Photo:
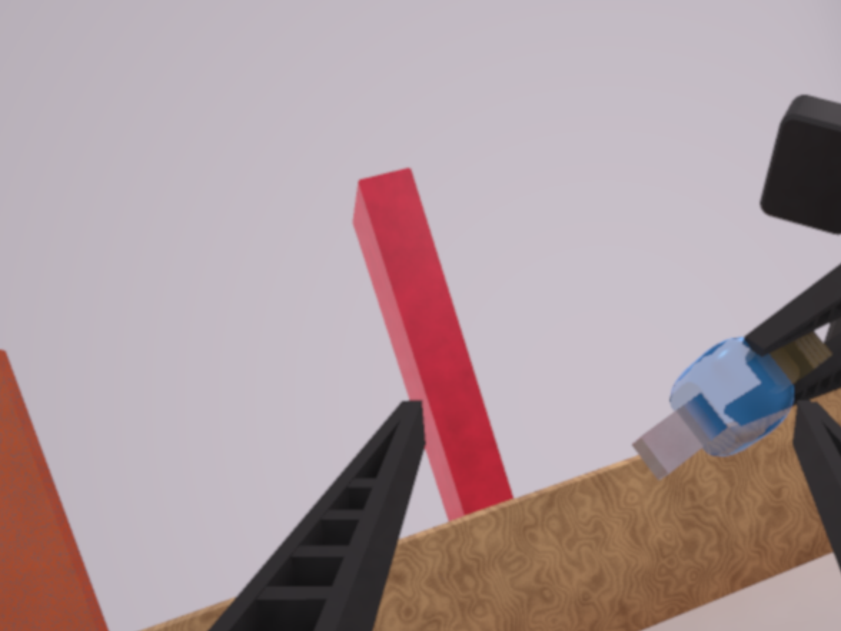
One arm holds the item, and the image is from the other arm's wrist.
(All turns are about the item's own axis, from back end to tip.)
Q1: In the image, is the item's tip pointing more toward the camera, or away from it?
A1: Toward
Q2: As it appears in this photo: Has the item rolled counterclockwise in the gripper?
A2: No
